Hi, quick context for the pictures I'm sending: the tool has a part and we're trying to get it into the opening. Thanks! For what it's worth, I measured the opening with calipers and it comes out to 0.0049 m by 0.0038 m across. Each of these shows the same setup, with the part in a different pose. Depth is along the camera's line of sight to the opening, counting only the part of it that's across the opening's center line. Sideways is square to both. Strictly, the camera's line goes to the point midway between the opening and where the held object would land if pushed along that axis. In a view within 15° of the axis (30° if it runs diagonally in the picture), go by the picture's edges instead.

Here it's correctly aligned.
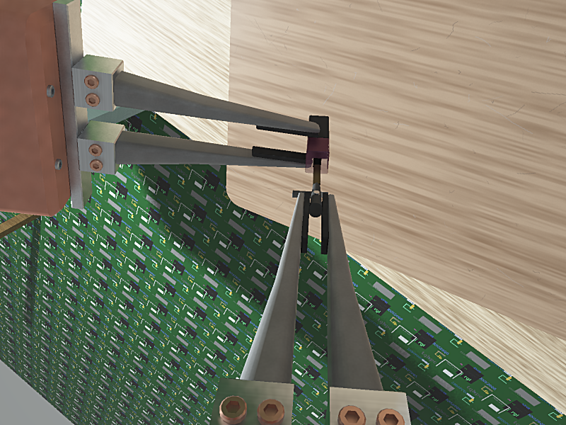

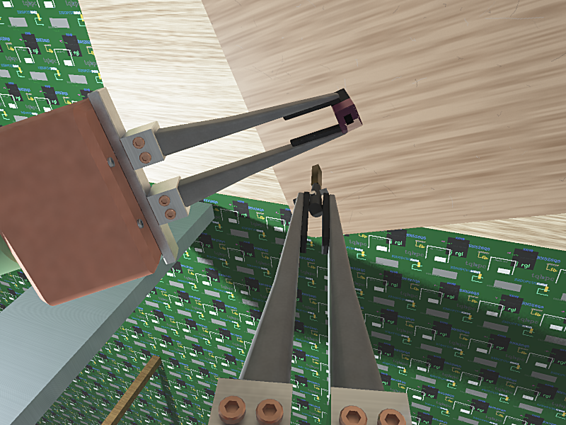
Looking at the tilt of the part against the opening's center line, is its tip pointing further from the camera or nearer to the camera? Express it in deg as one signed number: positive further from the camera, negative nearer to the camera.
-7
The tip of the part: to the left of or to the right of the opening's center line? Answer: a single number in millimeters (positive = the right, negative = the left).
-21.6
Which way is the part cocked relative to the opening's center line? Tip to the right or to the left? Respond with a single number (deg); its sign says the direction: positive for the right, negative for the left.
+7
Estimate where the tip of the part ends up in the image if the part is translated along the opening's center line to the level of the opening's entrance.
[313, 151]
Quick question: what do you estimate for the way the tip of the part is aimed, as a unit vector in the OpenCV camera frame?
[0.08, -0.56, 0.82]

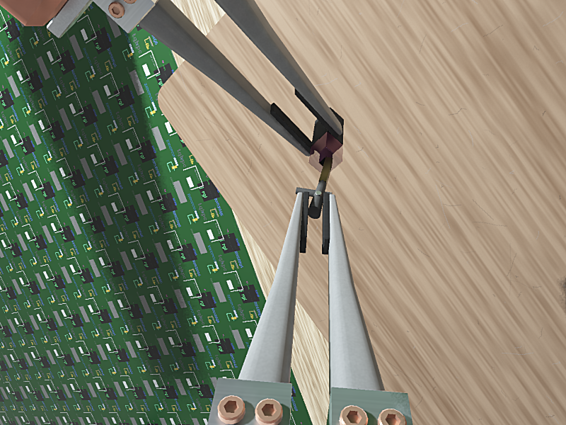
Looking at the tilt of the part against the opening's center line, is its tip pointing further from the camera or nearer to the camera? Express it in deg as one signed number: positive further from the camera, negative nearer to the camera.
-7
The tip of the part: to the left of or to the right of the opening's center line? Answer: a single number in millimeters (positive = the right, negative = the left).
+1.6
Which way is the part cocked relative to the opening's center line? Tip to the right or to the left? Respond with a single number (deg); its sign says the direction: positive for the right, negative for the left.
+7
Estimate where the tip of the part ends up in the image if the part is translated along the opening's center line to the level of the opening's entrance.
[329, 158]
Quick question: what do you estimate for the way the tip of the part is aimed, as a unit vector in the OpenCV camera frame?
[0.24, -0.68, 0.70]

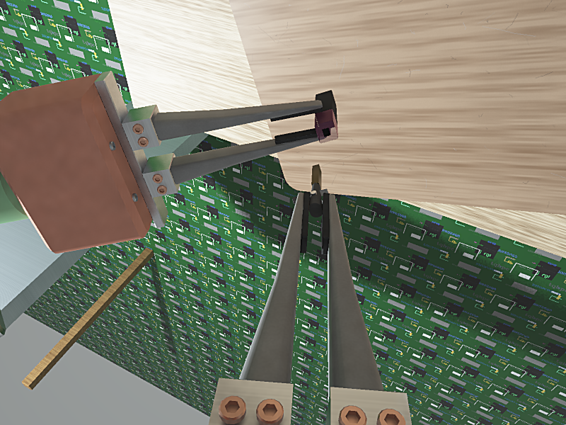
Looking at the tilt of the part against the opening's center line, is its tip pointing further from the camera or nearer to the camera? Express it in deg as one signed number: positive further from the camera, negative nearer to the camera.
+3
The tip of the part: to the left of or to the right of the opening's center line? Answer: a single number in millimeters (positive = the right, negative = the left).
-4.7
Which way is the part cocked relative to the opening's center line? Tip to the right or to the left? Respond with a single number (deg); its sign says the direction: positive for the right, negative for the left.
0
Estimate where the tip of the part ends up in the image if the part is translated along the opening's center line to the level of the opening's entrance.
[317, 120]
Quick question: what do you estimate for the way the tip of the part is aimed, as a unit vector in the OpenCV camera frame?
[0.08, -0.56, 0.82]

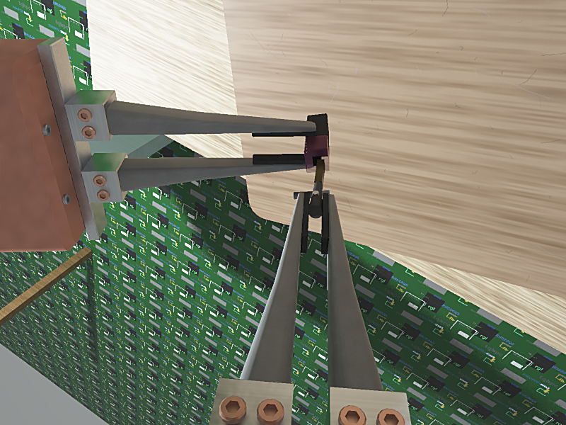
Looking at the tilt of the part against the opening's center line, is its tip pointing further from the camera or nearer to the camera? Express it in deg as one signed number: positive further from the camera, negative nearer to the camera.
-7
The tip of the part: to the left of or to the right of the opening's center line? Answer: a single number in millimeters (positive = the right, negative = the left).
+2.1
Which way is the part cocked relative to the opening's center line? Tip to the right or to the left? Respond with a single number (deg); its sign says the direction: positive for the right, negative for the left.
+3
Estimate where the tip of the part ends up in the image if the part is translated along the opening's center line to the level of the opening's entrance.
[321, 160]
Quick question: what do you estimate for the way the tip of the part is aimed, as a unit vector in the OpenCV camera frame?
[0.13, -0.65, 0.75]
